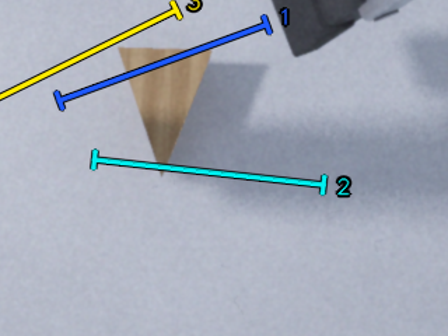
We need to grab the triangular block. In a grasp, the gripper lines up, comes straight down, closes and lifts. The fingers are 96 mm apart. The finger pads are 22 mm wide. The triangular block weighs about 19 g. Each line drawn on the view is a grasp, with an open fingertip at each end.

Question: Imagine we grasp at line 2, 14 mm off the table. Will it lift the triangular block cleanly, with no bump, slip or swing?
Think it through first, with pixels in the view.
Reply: Open fingertips: (94, 159) and (323, 184)
Way in: clear.
The fingers overlap it by 21 mm from their tips.
Width at the pads: 8 mm
Once gripped, the pads press on it about 20° from head-on.
Weight: about 19 g
Center of mass: (165, 94), 26 mm horizontally from the middle of where it's gripped
The pads can hold that.
Answer: Yes.
